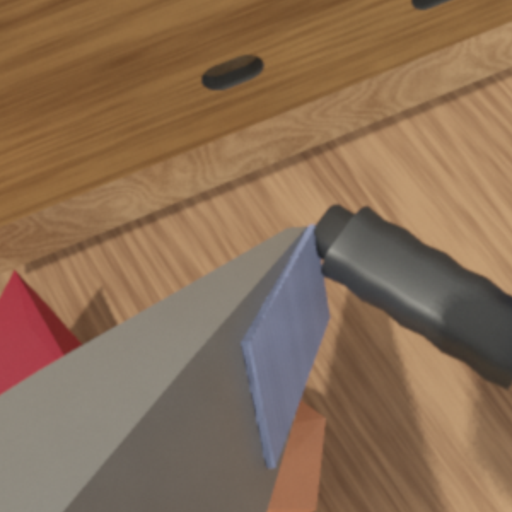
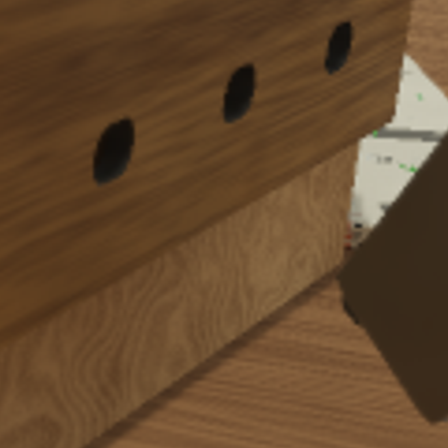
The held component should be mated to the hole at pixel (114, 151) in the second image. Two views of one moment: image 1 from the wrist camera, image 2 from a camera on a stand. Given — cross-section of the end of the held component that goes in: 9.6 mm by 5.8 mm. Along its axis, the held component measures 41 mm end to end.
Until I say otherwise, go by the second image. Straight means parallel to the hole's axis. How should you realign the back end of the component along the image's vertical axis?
Tilt it down
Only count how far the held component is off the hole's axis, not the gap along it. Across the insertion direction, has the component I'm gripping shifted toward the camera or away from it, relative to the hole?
It has shifted away from the camera.
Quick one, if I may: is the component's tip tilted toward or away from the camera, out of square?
Toward
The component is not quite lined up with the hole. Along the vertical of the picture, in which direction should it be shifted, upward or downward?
Upward
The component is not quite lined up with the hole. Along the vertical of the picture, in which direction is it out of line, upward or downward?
Downward
